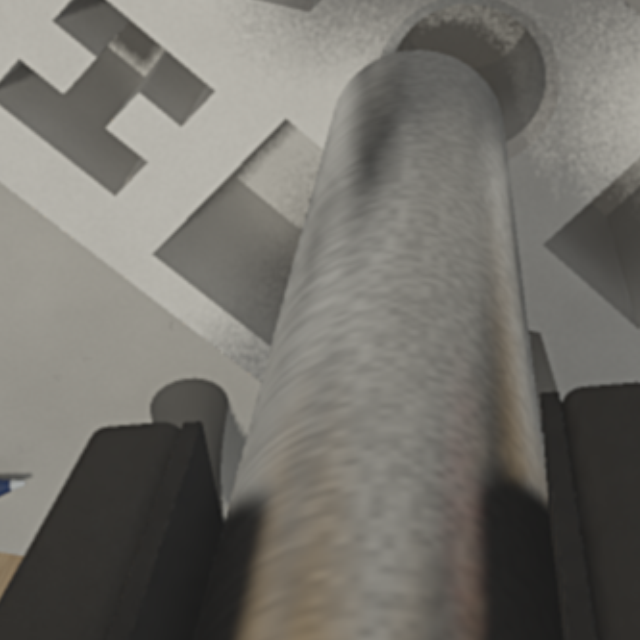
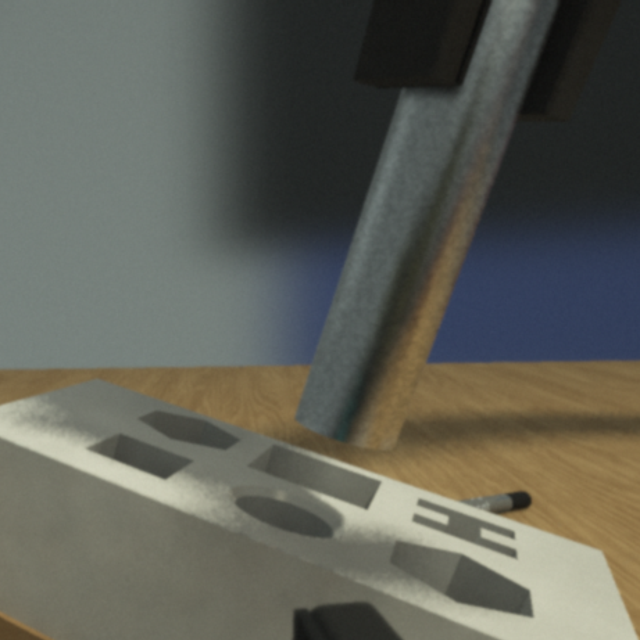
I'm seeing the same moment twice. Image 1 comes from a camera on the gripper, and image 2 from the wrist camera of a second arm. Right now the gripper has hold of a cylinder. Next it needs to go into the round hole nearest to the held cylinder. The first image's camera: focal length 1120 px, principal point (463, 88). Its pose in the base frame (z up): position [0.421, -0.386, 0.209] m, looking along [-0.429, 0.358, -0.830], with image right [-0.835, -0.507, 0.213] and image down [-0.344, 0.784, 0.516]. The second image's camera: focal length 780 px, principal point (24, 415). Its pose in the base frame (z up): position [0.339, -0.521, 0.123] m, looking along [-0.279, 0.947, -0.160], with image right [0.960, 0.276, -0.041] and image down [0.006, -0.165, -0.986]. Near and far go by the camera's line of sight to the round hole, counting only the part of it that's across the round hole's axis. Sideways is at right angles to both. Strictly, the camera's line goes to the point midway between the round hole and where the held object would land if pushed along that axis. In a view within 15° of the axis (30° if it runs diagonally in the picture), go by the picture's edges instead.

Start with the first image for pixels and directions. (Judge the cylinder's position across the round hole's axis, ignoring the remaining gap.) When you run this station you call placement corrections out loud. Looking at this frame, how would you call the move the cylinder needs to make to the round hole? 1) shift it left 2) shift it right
2
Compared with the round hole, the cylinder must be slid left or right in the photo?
Right
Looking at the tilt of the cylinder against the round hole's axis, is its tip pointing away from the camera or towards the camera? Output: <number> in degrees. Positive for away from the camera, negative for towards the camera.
0
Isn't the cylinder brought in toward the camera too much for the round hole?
Yes
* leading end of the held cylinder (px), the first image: (417, 132)
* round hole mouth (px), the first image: (468, 84)
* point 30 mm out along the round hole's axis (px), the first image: (471, 164)
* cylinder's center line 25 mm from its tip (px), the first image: (411, 216)
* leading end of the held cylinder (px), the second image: (343, 430)
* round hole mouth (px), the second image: (286, 510)
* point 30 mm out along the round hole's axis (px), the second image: (324, 395)
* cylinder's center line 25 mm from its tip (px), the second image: (379, 329)
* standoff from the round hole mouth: 2.2 cm
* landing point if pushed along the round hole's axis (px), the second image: (313, 515)
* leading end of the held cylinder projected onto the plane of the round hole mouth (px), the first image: (421, 75)
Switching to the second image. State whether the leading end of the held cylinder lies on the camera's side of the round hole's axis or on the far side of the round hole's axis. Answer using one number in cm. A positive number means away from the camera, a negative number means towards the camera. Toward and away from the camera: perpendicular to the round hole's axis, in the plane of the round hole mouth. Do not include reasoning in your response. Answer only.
+0.3
